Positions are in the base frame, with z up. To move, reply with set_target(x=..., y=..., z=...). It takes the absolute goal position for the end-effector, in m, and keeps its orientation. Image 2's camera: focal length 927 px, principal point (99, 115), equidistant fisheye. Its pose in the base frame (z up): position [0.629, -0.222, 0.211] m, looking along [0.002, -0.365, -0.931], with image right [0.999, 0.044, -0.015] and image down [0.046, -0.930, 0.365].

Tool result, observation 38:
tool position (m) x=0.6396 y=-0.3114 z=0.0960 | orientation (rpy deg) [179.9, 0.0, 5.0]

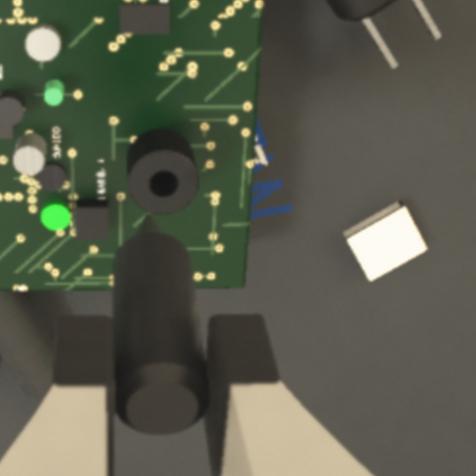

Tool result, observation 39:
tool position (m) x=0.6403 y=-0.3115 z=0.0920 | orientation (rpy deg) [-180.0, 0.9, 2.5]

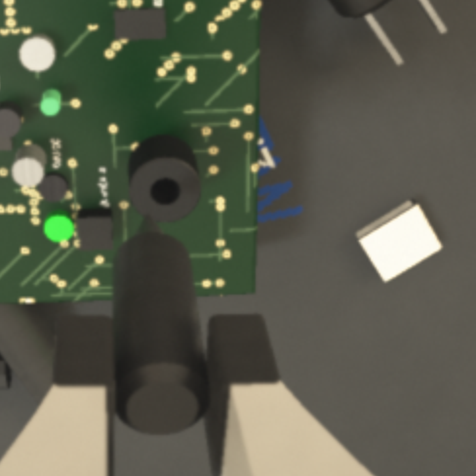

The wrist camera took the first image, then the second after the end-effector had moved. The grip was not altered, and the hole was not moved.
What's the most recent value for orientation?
[-180.0, 0.9, 2.5]
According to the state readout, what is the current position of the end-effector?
x=0.6403 y=-0.3115 z=0.0920
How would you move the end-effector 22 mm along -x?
set_target(x=0.6183, y=-0.3115, z=0.0920)
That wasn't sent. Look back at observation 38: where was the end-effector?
x=0.6396 y=-0.3114 z=0.0960
